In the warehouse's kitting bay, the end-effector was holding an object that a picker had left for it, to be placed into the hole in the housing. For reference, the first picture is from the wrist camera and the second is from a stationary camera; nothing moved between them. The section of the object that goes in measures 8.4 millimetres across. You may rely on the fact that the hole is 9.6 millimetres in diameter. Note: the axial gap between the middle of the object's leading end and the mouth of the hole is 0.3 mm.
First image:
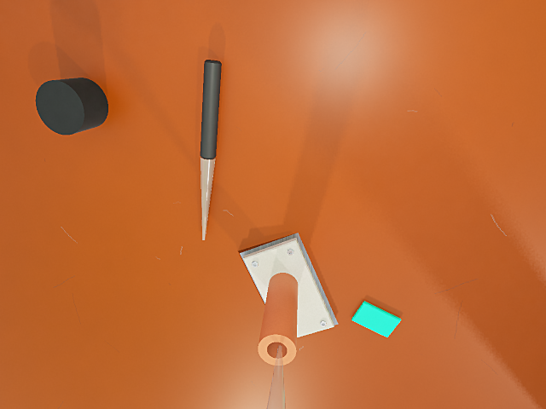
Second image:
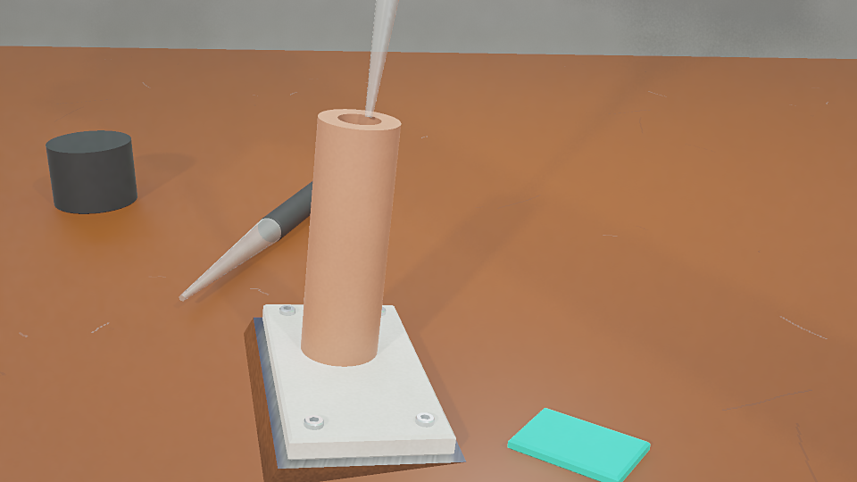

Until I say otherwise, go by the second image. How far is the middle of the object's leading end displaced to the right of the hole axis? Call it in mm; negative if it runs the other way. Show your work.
Tip at (368, 116), hole at (359, 119)
Gap along the axis ≈ 0.3 mm
Pushed straight in, it lands at (368, 118)
Its miss has a component of 8.7 px right
Scale that way ≈ 4.59 px/mm
Offset = 8.7 / 4.59 = 1.9 mm
Answer: 1.9
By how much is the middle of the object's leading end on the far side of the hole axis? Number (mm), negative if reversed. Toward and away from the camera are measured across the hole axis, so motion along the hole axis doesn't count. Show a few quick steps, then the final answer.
The second image: tip at (368, 116), hole at (359, 119)
The first image: tip at (280, 346), hole at (277, 350)
Let g be the gap along the axis, d the offset away from the second image's camera, and s the offset to the right in the second image
s ≈ 1.9 mm
In the second image it looks 0.8 mm out along the axis: 0.97 g + 0.24 d = 0.8
In the first image it looks -1.6 mm out along the axis: 0.67 g - 0.72 d - 0.21 s = -1.6
Solving: g = 0.3 mm, d = 2.0 mm
Answer: 2.0
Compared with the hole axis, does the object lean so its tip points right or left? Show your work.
Tip at (368, 116)
20 mm back along its center line: (383, 24)
If it were straight, that would be at (377, 24)
The difference has a component of 6.3 px right
At about 4.68 px/mm, that's 6.3 / 4.68 = 1.3 mm
Its back end leans asin(1.3 / 20) = 4° that way, so its tip points left
Answer: Left
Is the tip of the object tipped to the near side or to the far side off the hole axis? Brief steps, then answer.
Tip at (368, 116)
20 mm back along its center line: (383, 24)
If it were straight, that would be at (377, 24)
The difference has a component of 2.5 px to the far side
At about 0.69 px/mm, that's 2.5 / 0.69 = 3.6 mm
Its back end leans asin(3.6 / 20) = 10° that way, so its tip points to the near side
Answer: Near side
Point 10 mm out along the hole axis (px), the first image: (275, 366)
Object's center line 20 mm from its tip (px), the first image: (278, 373)
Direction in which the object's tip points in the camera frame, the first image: [0.06, -0.15, 0.99]
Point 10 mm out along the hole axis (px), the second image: (363, 73)
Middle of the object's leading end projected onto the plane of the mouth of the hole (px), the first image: (280, 346)
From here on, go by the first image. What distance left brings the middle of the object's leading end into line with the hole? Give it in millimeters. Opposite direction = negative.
1.2
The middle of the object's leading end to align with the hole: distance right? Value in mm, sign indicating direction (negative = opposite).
-1.2
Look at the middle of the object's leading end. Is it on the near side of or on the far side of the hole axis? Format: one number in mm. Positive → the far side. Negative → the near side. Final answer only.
-2.5
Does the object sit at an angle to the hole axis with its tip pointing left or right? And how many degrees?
1 degree left
